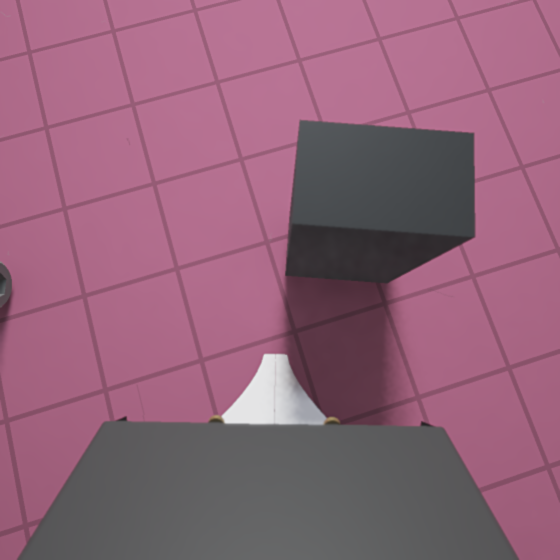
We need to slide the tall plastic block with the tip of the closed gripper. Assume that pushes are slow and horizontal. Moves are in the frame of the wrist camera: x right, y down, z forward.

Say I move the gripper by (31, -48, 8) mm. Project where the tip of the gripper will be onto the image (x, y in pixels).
(339, 255)

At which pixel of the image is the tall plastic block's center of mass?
(354, 222)

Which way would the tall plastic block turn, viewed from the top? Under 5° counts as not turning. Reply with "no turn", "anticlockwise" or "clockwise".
no turn

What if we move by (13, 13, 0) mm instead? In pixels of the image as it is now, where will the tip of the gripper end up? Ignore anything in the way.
(304, 385)

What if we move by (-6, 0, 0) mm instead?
(261, 357)
